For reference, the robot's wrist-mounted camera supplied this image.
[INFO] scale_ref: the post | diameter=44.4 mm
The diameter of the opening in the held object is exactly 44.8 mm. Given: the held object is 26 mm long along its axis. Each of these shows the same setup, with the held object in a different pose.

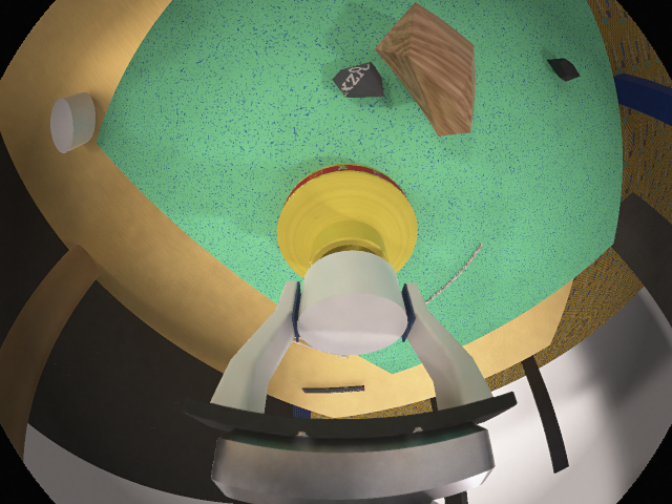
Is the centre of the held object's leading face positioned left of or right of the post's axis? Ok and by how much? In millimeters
0.0 mm

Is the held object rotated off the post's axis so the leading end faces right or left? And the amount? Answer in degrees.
0 deg

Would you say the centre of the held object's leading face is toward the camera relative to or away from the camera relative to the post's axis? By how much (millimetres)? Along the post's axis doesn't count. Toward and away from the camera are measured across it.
0.0 mm
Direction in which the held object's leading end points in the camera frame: [0.01, -0.61, 0.79]
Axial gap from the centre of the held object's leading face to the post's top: 12.3 mm

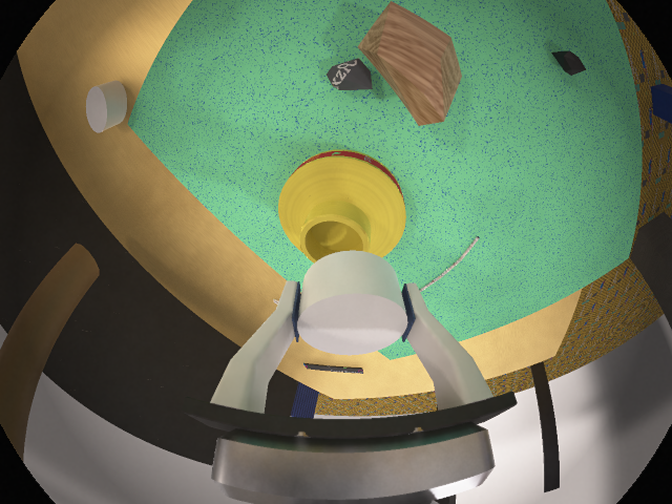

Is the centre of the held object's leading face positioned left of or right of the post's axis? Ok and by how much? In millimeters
Right, 13.7 mm

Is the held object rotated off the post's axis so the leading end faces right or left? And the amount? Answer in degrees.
Left, 8 deg
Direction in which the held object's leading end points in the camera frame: [0.01, -0.61, 0.79]
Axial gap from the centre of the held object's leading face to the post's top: 31.3 mm

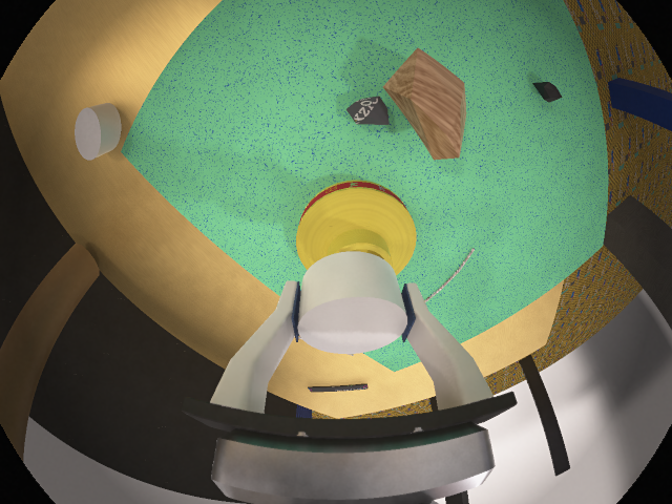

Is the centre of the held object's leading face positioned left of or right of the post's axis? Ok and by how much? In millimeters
Left, 6.8 mm

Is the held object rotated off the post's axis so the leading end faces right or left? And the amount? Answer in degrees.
Left, 1 deg

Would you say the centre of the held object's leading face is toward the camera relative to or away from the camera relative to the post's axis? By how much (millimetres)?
Toward, 17.5 mm
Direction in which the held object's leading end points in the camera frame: [-0.03, -0.65, 0.76]
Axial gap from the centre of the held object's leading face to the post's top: 31.3 mm

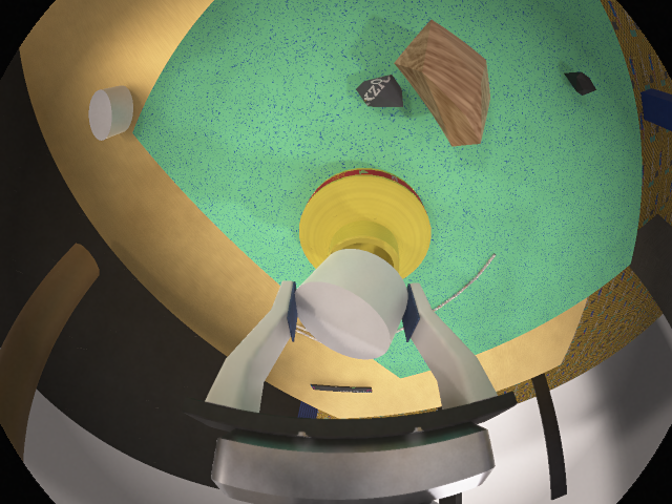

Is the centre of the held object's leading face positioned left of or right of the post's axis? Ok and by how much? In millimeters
Right, 0.4 mm

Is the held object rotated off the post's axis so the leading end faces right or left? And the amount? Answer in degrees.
Right, 21 deg

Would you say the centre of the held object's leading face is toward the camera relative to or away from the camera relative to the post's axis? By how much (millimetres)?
Toward, 3.9 mm
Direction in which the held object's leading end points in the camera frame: [0.48, -0.51, 0.71]
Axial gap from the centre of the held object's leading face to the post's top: 21.3 mm
